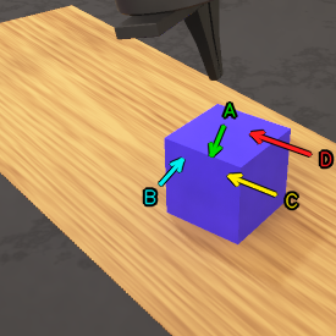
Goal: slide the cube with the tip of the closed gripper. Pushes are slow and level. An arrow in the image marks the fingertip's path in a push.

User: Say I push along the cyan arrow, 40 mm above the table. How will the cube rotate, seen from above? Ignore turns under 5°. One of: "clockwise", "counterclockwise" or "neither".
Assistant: clockwise
